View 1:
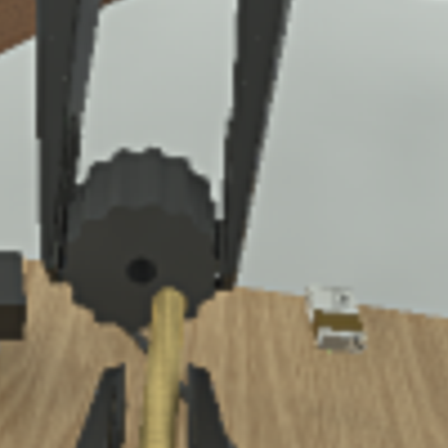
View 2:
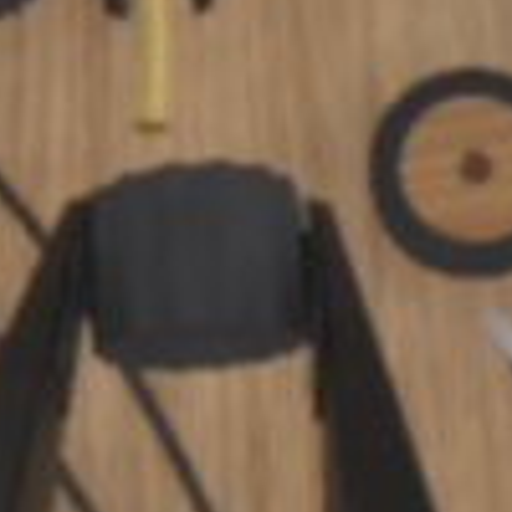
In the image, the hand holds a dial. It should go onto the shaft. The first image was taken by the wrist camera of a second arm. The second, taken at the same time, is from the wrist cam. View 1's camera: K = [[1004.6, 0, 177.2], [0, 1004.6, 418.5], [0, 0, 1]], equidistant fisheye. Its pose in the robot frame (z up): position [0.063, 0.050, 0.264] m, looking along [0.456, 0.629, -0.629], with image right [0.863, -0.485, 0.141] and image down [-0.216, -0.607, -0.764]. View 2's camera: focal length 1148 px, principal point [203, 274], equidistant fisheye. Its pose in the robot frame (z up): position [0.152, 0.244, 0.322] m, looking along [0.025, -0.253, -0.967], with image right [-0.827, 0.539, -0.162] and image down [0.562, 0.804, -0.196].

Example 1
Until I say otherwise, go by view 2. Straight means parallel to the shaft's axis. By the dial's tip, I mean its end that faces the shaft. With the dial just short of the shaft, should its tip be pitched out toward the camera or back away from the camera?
Out toward the camera
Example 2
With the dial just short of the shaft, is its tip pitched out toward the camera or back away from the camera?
Back away from the camera
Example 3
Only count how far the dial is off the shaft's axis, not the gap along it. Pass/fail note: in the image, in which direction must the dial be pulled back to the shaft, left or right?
Left
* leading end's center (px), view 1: [141, 271]
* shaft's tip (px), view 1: [169, 302]
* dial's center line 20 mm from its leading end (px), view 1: [143, 217]
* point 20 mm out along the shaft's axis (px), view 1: [174, 245]
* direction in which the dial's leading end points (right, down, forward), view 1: [0.01, 0.69, -0.73]
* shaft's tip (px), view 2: [150, 127]
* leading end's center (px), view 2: [192, 199]
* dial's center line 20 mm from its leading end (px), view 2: [202, 333]
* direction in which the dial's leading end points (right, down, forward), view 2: [-0.07, -0.96, 0.28]
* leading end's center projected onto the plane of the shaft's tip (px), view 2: [190, 127]
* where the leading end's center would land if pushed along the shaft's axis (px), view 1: [137, 304]
